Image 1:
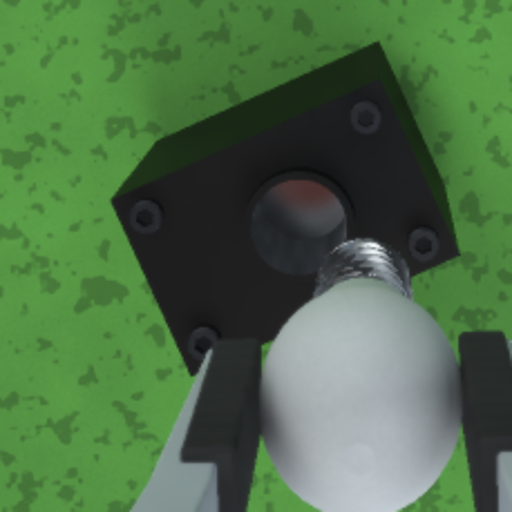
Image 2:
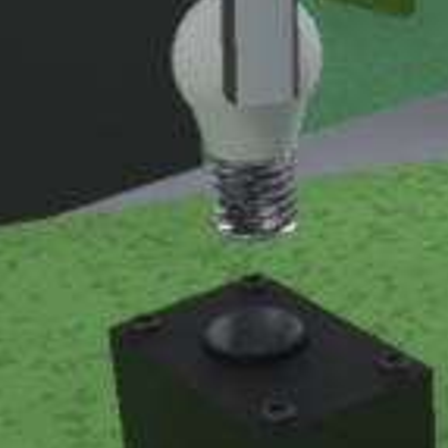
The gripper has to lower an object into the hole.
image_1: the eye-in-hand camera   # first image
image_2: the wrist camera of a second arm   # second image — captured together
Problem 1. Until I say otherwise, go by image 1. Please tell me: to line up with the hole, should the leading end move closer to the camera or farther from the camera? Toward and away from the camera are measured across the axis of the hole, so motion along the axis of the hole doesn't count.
Closer
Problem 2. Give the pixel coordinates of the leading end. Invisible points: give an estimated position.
(363, 283)
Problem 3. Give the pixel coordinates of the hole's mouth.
(298, 227)
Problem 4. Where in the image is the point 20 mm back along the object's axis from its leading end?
(362, 340)
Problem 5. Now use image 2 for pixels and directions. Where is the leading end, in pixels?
(256, 226)
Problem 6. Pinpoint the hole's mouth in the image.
(255, 329)
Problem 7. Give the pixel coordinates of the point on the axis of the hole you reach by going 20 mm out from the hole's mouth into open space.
(248, 236)
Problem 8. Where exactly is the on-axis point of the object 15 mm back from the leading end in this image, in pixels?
(252, 155)
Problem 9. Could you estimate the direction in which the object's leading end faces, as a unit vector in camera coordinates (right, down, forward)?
[-0.02, 0.84, 0.54]
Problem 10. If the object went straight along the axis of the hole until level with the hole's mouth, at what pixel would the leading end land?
(261, 299)
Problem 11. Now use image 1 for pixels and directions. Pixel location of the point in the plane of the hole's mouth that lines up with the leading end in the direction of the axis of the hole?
(364, 245)
